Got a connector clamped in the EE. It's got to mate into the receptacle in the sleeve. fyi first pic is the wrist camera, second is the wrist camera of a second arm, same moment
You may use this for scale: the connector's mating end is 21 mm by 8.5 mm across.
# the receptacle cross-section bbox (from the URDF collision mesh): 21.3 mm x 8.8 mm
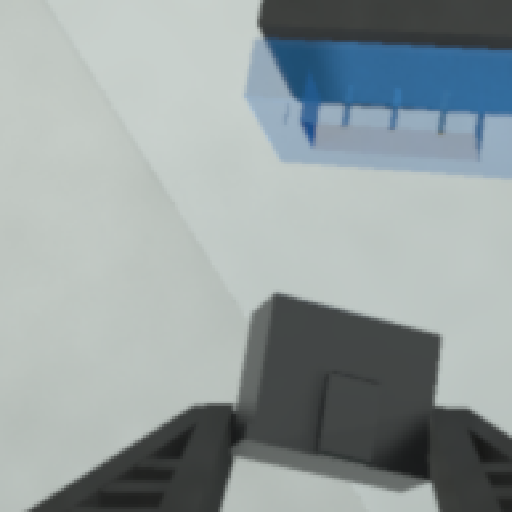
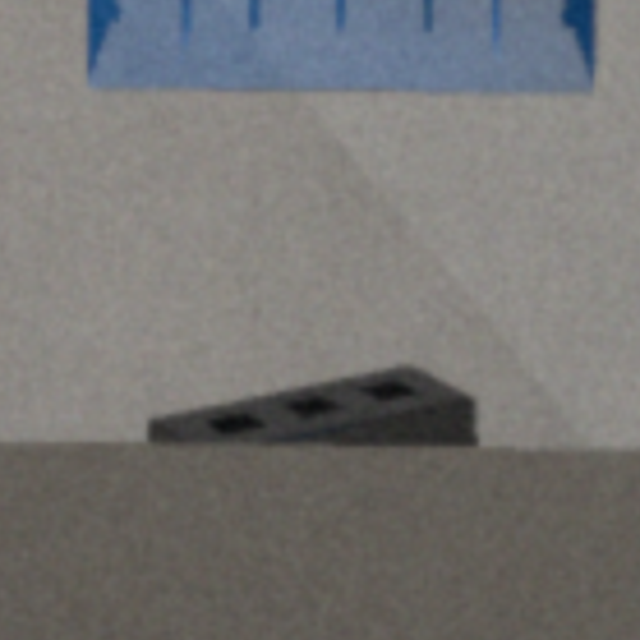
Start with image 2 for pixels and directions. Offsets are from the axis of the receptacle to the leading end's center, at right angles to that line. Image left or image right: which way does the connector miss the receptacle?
Image left
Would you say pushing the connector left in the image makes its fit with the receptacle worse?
Yes
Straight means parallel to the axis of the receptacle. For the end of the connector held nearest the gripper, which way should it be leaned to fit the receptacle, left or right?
left
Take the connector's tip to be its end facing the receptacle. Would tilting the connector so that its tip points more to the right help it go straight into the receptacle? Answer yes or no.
yes
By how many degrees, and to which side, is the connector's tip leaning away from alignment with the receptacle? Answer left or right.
2 degrees, left
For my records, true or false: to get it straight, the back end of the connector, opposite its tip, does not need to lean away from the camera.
False
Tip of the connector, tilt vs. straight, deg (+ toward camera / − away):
-5°
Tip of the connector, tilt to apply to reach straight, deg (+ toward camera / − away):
5°
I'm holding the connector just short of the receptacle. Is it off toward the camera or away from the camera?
It's off toward the camera.
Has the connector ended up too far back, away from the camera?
No
